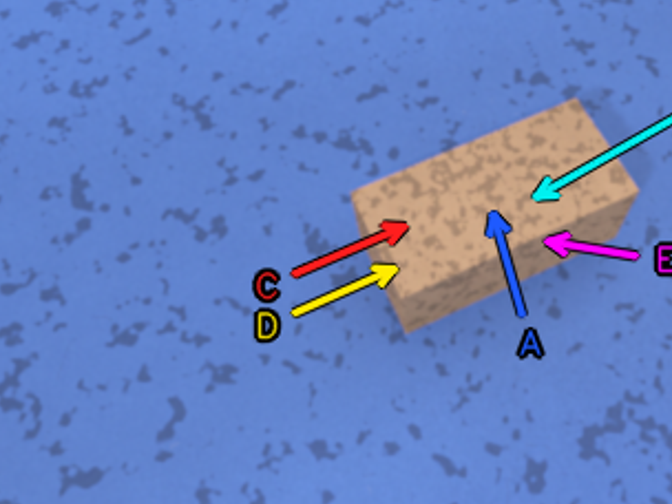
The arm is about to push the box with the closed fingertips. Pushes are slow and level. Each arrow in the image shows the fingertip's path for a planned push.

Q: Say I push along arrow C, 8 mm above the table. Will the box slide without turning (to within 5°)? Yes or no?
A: No
